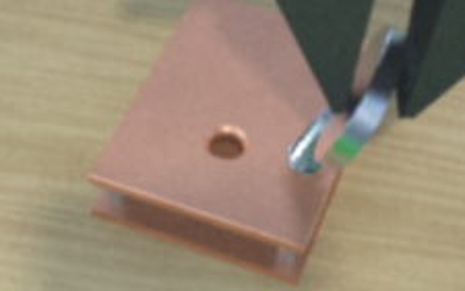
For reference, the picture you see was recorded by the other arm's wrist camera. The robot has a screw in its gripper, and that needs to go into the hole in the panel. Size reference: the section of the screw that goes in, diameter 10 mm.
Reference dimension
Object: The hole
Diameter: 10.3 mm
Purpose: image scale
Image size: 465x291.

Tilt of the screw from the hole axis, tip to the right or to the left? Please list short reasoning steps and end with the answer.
Tip at (303, 159)
50 mm back along its center line: (389, 67)
If it were straight, that would be at (325, 28)
The difference has a component of 67.4 px to the right
At about 4.2 px/mm, that's 67.4 / 4.2 = 16.0 mm
Its top leans asin(16.0 / 50) = 19° that way, so its tip points to the left
So: Left

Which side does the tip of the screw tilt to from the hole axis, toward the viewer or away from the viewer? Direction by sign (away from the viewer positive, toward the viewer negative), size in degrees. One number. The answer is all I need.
9

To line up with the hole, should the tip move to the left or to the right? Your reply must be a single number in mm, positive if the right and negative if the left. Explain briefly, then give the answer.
Tip at (303, 159), hole at (226, 142)
Gap along the axis ≈ 3.2 mm
Pushed straight in, it lands at (302, 167)
Its miss has a component of 77.8 px to the right
Scale that way ≈ 3.6 px/mm
Offset = 77.8 / 3.6 = 21.6 mm
So: -21.6

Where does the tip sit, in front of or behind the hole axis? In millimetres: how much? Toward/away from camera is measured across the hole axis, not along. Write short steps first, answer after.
Tip at (303, 159), hole at (226, 142)
Gap along the axis ≈ 3.2 mm
Pushed straight in, it lands at (302, 167)
Its miss has a component of 14.9 px toward the viewer
Scale that way ≈ 2.76 px/mm
Offset = 14.9 / 2.76 = 5.4 mm
So: In front, 5.4 mm
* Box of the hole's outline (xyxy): [208, 128, 245, 156]
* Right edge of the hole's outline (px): (244, 144)
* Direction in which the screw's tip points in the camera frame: [-0.32, 0.35, 0.88]
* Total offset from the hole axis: 22.3 mm
